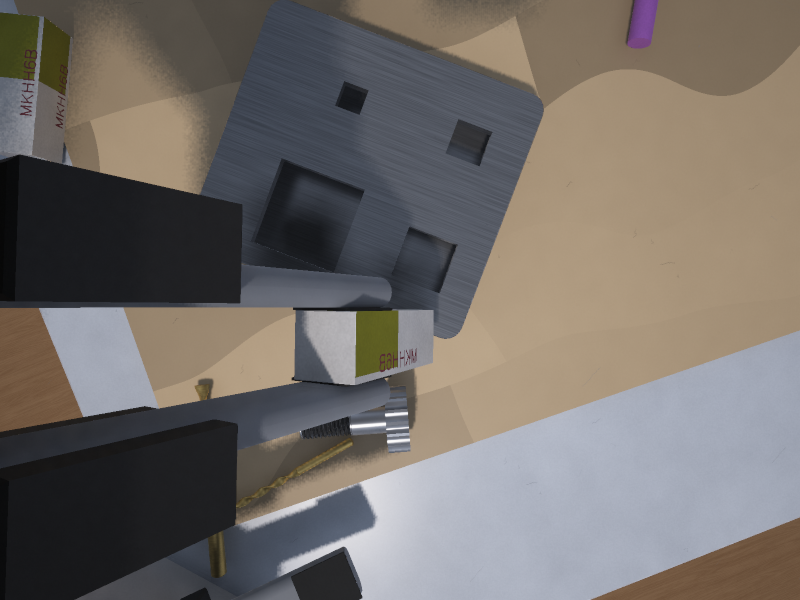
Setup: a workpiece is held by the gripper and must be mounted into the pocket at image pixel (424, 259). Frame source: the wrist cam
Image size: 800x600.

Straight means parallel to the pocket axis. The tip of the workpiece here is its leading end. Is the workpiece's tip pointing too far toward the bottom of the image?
Yes
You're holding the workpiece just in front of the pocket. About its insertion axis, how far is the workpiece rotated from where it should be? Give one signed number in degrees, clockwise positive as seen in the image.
-20°
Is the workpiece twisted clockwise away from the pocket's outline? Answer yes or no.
No
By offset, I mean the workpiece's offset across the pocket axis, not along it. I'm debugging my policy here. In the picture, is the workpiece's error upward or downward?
Downward
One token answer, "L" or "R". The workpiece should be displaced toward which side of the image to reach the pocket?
R
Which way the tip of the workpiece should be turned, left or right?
It should be turned to the left.
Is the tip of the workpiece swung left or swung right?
It's swung right.
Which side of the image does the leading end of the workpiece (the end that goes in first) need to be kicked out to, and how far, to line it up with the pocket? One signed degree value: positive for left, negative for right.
25°
